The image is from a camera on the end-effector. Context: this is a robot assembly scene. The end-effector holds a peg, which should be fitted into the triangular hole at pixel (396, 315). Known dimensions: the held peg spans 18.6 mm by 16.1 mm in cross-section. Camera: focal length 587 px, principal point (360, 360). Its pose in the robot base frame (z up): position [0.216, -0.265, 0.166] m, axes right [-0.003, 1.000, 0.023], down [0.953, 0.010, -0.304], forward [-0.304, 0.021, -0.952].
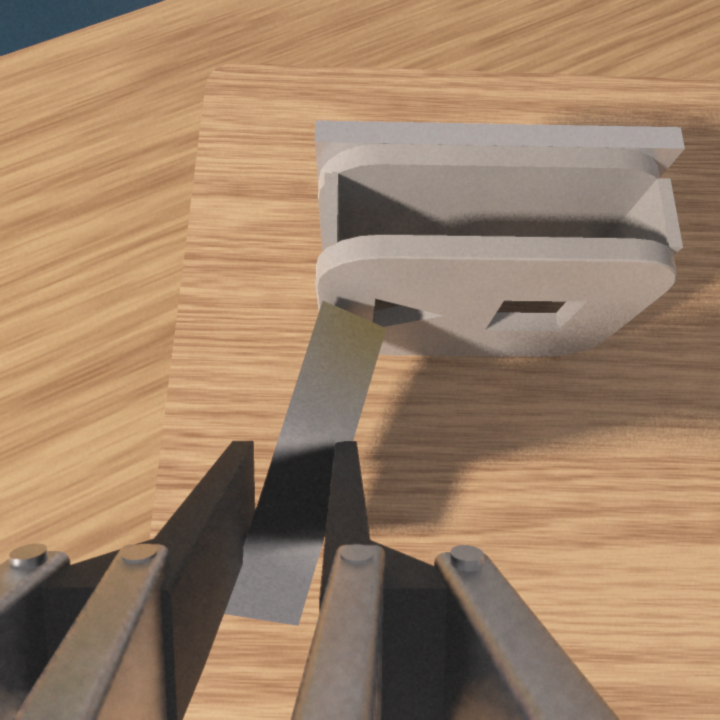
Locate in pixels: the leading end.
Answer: (345, 316)

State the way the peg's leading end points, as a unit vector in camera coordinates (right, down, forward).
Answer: [0.28, -0.94, 0.19]

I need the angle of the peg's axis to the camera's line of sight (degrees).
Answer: 75.7°

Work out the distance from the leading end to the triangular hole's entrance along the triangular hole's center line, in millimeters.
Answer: 2.7 mm

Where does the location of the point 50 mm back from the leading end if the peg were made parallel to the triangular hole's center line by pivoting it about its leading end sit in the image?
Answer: (343, 523)

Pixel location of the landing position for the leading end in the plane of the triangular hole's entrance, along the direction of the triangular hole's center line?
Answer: (345, 307)

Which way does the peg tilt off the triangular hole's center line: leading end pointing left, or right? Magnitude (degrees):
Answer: Right, 16.5°

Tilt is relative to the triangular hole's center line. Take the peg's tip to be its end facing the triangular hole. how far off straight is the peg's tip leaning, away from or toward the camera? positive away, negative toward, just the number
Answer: -6.2°

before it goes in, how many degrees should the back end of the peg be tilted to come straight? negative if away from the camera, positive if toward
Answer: +6.2°

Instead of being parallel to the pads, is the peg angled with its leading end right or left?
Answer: Right

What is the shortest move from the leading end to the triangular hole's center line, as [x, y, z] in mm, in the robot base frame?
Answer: [0.0, 13.4, -5.1]

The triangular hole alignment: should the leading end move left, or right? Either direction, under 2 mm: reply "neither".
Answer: Right

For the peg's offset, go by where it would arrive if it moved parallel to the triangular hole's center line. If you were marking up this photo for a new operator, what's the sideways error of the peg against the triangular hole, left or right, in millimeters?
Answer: Left, 13.1 mm

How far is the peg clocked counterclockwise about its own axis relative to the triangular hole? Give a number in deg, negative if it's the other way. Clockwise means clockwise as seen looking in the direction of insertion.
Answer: 0.7

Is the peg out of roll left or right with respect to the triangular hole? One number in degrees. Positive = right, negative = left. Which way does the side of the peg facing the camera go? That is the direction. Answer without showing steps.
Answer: -0.7

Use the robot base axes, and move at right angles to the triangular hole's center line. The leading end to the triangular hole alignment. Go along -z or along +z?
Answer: -z

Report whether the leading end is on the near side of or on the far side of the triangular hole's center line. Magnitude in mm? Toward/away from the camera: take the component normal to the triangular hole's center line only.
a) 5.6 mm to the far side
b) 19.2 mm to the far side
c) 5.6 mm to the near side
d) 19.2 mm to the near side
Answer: c

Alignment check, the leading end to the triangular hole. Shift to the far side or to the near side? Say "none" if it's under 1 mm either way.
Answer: Far side

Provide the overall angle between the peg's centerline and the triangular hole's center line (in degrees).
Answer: 17.6°
